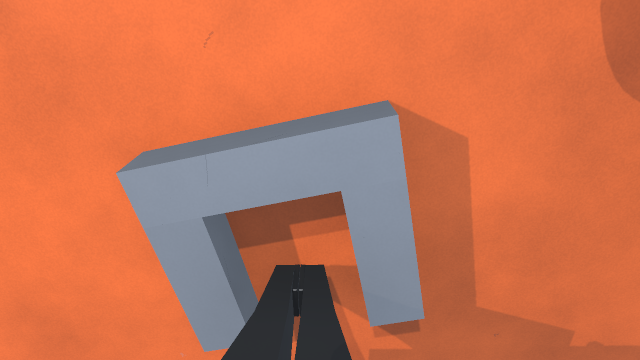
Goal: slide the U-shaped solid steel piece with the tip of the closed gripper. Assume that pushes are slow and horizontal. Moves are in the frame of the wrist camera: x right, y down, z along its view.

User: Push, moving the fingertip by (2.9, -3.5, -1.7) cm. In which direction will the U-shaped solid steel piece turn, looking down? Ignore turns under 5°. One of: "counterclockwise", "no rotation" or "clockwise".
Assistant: counterclockwise

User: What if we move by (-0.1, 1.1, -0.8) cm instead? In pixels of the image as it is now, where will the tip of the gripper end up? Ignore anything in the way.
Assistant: (297, 312)
